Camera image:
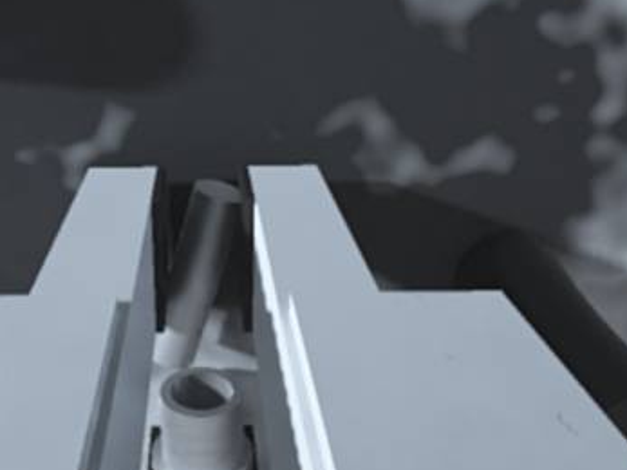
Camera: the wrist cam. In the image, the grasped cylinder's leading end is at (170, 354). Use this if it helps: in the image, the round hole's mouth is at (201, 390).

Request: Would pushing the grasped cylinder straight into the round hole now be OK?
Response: Not yet. Swing the grasped cylinder's tail end 16° left, pivoting on its tip. Move the grasped cylinder 5.6 mm right and 1.4 mm to the near side. Then push it straight in.
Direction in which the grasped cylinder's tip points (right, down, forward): [-0.26, 0.88, 0.39]
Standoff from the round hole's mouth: 7.3 mm
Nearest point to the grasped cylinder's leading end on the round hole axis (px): (201, 358)
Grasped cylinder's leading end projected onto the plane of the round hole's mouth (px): (171, 387)
